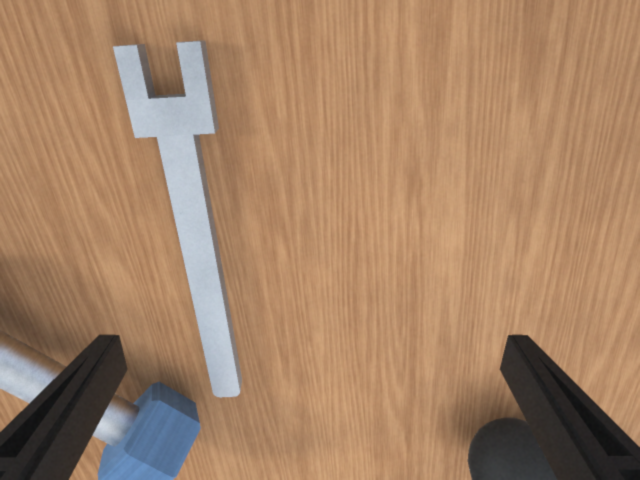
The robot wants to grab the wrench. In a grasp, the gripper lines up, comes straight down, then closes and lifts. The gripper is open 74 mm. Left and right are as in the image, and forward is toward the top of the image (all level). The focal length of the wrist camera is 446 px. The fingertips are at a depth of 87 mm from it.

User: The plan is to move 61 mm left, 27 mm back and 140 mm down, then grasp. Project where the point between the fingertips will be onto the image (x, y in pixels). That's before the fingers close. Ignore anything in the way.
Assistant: (194, 207)

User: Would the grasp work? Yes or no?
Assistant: Yes

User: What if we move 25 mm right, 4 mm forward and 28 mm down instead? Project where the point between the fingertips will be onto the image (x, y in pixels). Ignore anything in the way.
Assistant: (414, 265)

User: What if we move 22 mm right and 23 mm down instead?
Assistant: (406, 287)

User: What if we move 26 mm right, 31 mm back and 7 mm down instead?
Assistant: (420, 432)

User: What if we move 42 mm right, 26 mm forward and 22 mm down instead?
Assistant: (512, 185)
